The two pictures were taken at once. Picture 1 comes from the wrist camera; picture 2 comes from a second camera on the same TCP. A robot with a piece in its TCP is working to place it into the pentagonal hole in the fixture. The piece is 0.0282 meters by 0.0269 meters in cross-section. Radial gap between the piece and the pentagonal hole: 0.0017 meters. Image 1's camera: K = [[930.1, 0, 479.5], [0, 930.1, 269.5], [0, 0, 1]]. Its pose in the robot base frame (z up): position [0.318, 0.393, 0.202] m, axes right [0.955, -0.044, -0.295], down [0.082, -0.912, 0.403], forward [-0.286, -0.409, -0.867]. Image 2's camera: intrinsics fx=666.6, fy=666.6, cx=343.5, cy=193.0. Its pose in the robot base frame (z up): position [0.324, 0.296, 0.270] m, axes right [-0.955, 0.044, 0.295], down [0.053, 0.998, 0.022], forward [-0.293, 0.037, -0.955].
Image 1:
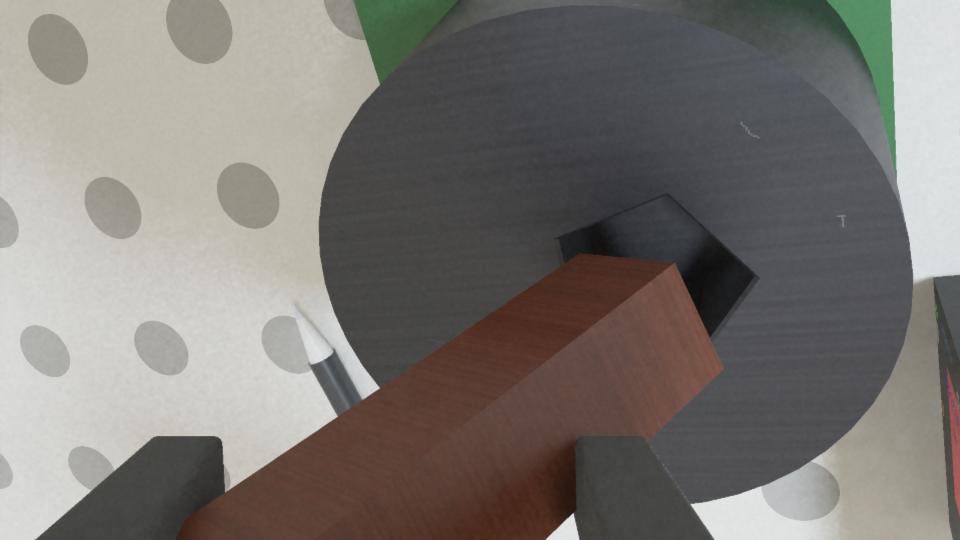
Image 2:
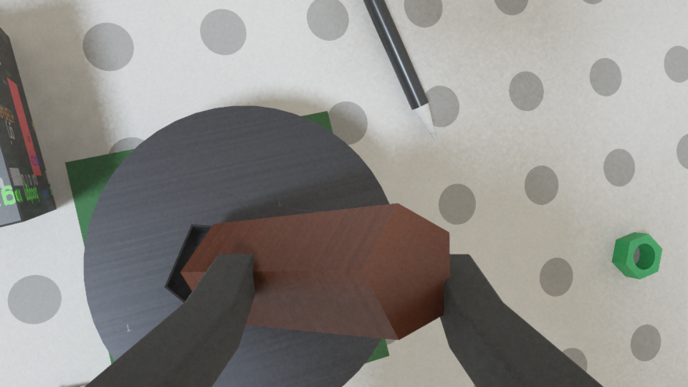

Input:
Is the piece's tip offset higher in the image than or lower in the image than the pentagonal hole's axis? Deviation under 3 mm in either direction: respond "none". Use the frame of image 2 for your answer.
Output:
none
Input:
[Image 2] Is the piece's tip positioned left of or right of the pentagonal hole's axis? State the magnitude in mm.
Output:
right, 0.3 mm
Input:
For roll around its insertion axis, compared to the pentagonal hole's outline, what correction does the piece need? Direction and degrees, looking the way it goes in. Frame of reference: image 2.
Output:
Counterclockwise 14.7°
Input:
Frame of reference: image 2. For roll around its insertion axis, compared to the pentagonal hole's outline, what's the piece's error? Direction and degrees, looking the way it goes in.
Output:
Clockwise 14.7°
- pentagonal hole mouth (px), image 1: (649, 285)
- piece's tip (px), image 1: (638, 328)
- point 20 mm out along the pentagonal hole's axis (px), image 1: (634, 358)
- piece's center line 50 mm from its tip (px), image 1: (411, 513)
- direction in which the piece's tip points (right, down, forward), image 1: [0.66, -0.41, 0.63]
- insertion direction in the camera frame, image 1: [0.26, -0.53, 0.80]
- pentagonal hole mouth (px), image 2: (221, 272)
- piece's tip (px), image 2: (226, 272)
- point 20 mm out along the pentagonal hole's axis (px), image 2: (227, 271)
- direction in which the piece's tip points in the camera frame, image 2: [-0.66, 0.09, 0.74]
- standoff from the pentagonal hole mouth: 12.5 mm
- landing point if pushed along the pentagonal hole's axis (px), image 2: (222, 272)
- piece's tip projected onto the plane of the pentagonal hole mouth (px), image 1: (647, 284)
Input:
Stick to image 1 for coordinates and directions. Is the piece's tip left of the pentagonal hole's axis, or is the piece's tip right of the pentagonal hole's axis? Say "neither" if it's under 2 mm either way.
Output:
neither
